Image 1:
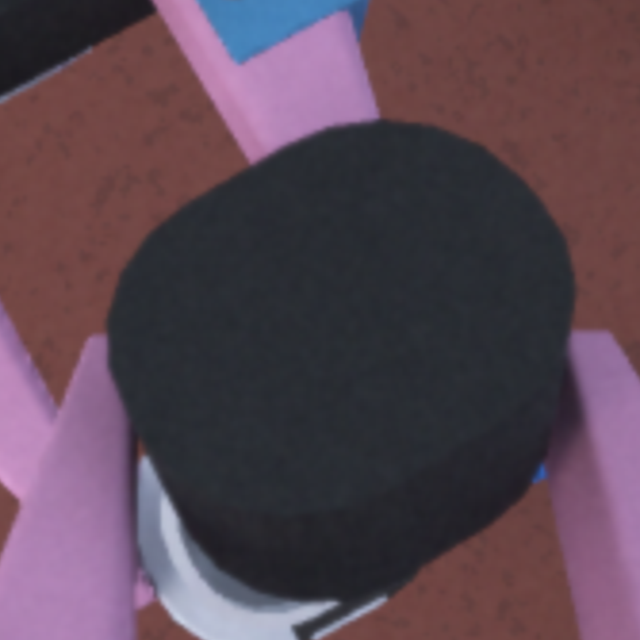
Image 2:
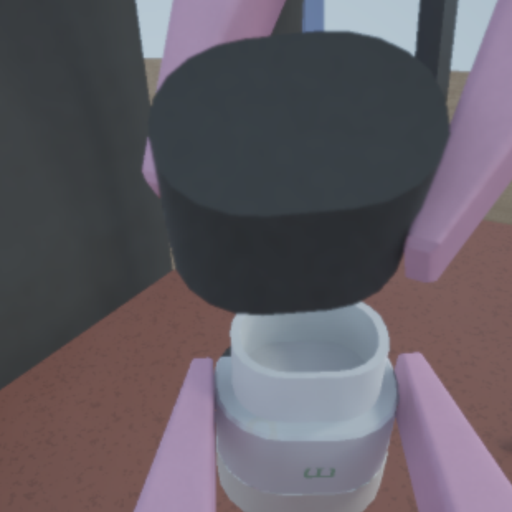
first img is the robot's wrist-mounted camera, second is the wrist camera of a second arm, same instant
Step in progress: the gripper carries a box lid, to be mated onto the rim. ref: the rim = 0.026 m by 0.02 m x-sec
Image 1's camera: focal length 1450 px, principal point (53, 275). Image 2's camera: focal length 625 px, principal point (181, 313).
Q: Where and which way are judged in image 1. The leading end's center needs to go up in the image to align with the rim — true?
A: no
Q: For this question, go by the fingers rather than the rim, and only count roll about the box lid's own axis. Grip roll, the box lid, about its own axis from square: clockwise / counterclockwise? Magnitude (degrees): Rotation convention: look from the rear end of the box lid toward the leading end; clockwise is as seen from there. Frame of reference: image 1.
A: 30 degrees counterclockwise
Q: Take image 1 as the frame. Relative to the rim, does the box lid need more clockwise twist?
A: Yes.
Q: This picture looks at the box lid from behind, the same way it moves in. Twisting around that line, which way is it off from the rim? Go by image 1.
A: Counterclockwise.
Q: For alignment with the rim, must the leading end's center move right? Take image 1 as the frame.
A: no
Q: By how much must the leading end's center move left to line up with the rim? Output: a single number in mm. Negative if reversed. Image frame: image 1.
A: +2.4
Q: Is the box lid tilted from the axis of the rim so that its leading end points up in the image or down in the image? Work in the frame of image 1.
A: down
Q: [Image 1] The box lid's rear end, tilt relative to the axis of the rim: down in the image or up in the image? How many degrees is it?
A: 18 degrees up
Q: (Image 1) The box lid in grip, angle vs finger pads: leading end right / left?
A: right
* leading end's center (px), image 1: (349, 423)
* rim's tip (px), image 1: (295, 504)
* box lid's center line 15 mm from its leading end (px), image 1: (339, 347)
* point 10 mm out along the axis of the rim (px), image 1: (304, 504)
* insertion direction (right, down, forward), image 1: [0.08, 0.16, 0.98]
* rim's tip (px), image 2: (308, 333)
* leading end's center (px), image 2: (284, 232)
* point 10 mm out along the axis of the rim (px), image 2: (312, 287)
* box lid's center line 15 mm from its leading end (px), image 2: (290, 158)
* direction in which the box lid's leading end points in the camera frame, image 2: [0.10, 0.46, 0.88]
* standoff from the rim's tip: 23.9 mm
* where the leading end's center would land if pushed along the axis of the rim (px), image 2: (279, 353)
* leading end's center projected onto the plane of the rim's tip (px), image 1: (318, 438)
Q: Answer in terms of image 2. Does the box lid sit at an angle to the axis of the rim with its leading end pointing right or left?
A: left
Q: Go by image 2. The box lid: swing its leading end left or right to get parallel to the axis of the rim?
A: right
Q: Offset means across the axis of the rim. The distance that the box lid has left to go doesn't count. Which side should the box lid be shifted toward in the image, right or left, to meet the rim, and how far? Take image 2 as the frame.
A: Right, 4.5 mm
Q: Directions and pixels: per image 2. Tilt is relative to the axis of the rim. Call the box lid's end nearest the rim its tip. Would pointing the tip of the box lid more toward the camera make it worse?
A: No
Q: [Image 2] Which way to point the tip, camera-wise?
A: Toward the camera.
